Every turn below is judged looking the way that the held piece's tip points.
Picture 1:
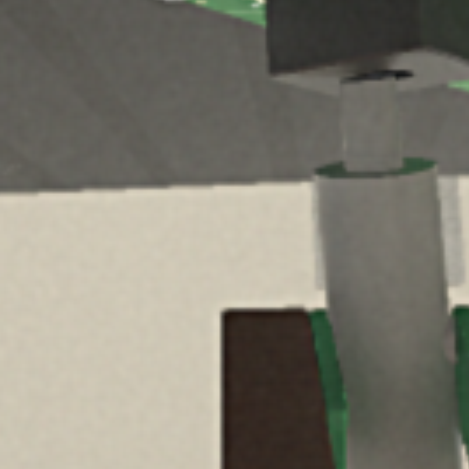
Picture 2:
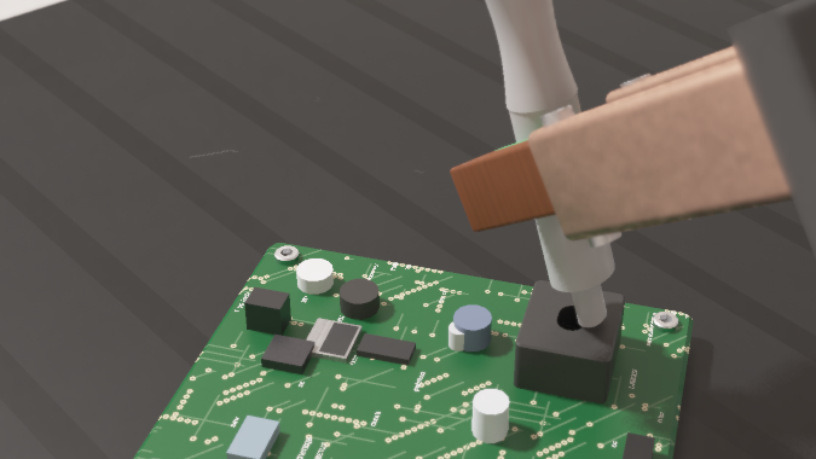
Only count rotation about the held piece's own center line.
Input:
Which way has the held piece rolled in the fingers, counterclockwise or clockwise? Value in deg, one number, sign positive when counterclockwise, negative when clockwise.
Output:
+17
